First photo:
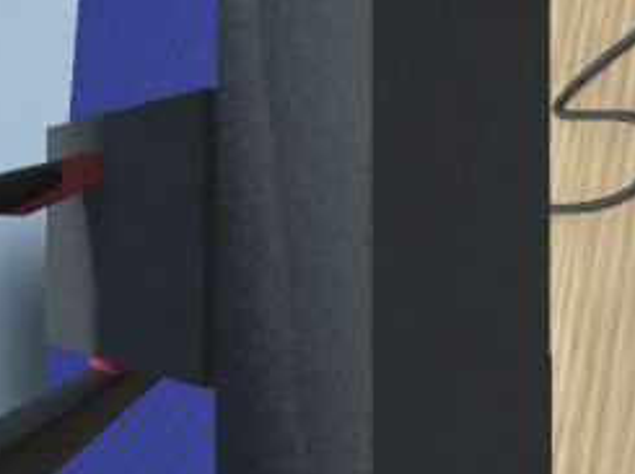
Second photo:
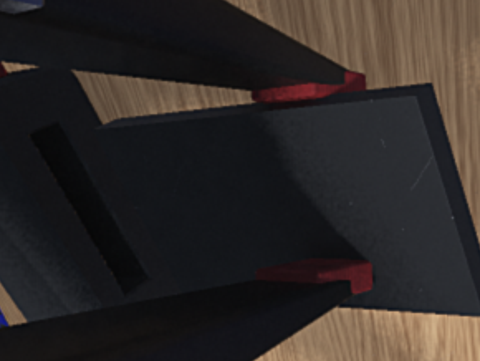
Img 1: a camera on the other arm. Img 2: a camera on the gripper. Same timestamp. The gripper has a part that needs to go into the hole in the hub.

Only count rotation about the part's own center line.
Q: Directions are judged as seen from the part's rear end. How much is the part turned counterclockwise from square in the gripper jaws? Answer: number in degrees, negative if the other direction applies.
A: 27
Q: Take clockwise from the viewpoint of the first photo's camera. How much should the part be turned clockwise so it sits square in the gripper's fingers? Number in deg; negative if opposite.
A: -27
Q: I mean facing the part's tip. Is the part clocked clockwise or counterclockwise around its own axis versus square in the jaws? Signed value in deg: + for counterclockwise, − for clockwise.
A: -27
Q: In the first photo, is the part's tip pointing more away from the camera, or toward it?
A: Toward
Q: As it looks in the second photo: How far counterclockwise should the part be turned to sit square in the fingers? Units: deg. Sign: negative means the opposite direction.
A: -27
